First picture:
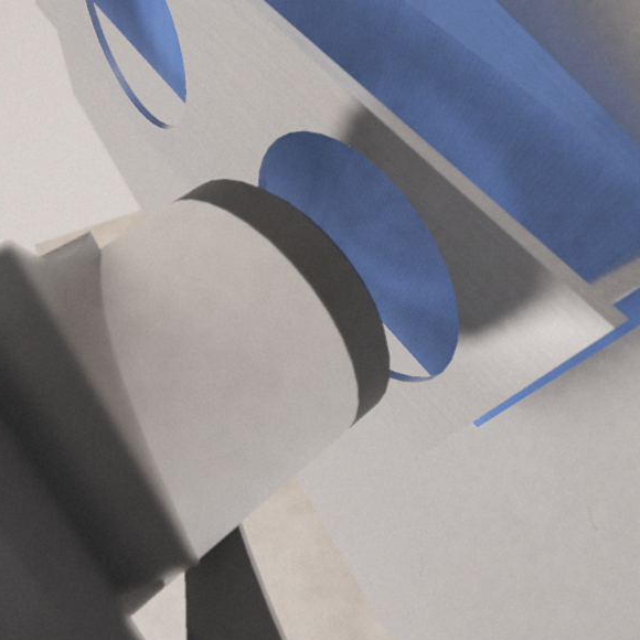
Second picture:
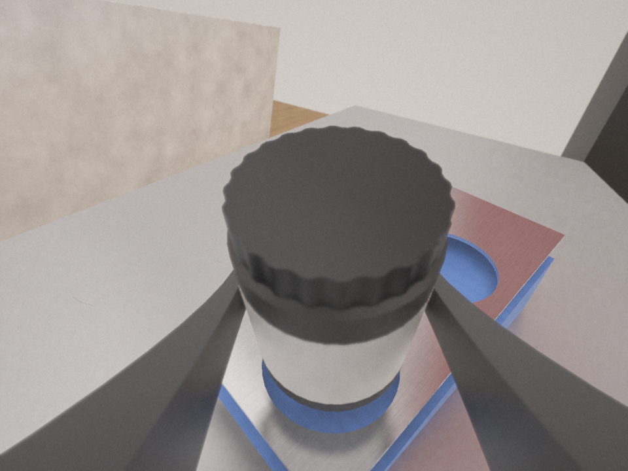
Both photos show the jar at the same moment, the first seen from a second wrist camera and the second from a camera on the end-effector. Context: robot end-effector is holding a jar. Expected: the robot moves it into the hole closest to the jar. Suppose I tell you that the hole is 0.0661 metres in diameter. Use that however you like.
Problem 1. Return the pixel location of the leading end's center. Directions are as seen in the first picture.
(277, 297)

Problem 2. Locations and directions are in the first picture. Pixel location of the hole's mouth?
(341, 261)

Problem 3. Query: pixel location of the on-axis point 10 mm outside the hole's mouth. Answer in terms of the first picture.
(307, 281)

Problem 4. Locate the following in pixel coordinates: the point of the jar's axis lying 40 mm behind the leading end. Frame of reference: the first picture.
(144, 395)

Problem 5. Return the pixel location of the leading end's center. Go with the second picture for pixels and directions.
(332, 336)

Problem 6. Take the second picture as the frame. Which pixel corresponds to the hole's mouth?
(330, 360)

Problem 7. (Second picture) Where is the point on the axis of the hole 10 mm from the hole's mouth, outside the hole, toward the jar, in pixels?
(331, 348)

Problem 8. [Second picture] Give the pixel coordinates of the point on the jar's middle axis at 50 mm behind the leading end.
(334, 271)

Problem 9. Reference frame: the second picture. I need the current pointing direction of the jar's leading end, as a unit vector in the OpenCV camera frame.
[0.03, 0.67, 0.74]

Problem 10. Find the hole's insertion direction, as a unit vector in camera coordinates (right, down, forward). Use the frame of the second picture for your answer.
[-0.01, 0.78, 0.63]

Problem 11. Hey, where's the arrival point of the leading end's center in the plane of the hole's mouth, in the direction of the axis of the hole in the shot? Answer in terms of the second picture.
(330, 359)

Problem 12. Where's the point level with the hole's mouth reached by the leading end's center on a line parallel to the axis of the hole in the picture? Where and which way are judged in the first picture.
(339, 261)

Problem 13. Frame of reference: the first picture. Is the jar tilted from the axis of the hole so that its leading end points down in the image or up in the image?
up

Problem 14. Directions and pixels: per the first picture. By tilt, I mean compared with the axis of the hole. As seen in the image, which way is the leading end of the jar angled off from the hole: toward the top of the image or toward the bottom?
top

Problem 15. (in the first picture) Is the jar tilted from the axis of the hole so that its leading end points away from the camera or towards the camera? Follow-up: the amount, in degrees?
away, 8 degrees

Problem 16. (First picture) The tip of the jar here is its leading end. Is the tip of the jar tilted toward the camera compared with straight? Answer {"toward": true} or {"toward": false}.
{"toward": false}
